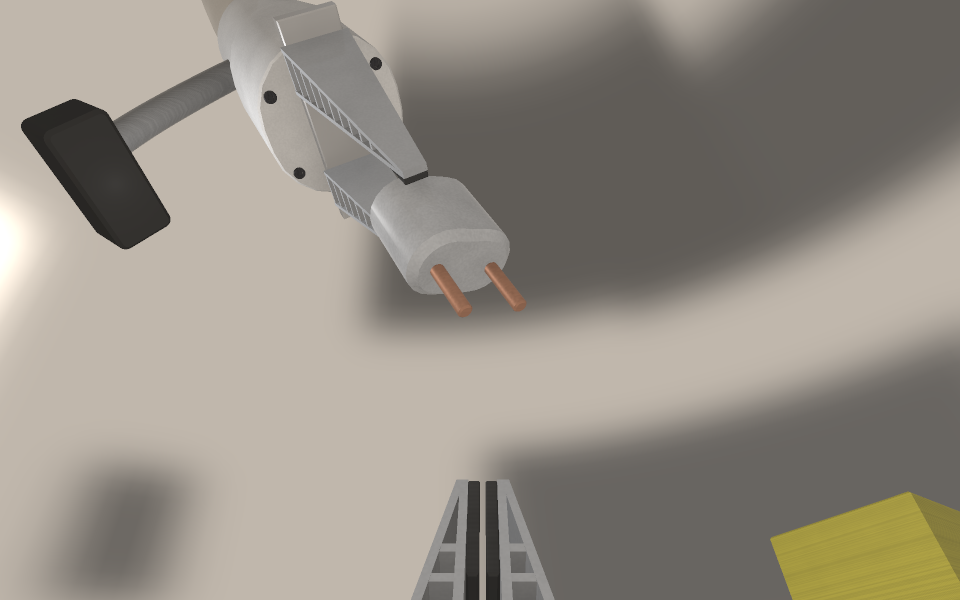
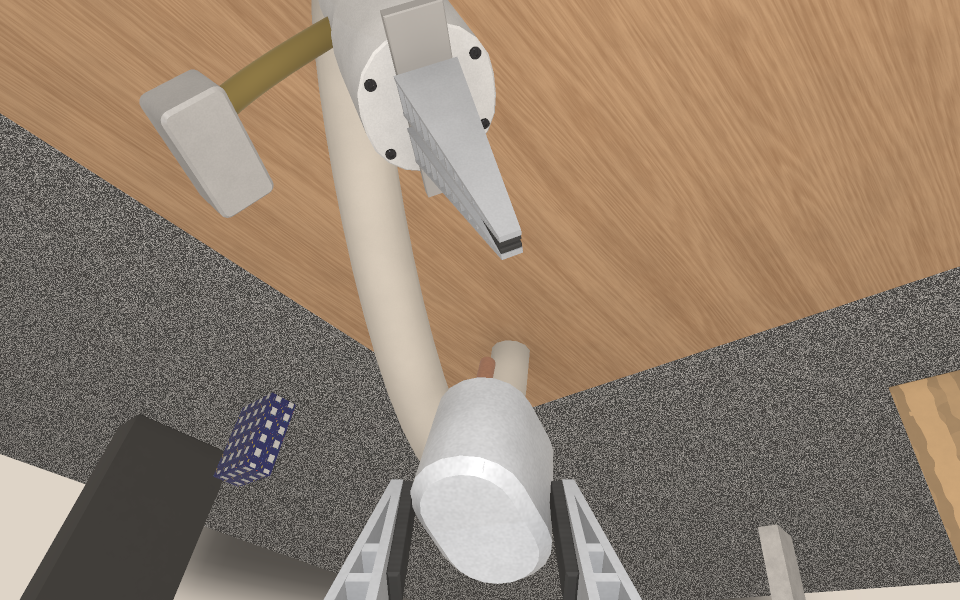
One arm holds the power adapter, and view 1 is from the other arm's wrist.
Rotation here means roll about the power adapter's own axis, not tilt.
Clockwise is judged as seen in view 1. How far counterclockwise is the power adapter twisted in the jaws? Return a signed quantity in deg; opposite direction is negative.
-27

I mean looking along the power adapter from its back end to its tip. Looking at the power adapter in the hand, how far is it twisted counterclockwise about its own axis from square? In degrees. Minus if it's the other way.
+27
